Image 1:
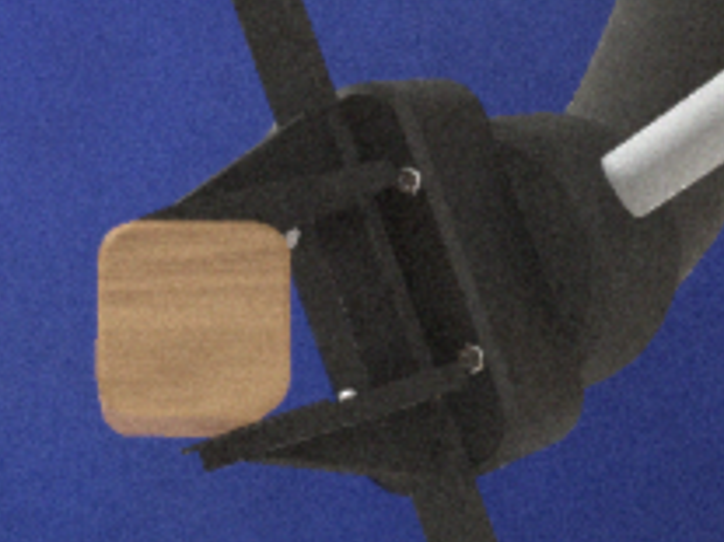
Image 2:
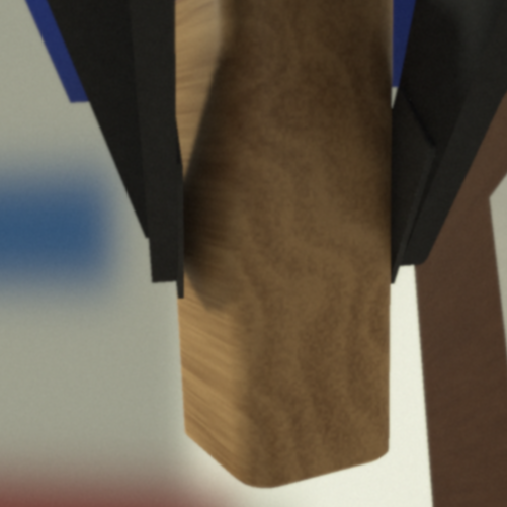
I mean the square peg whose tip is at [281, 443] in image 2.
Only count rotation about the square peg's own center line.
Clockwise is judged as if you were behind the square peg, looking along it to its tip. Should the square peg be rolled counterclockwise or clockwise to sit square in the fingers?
clockwise
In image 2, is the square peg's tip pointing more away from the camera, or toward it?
away
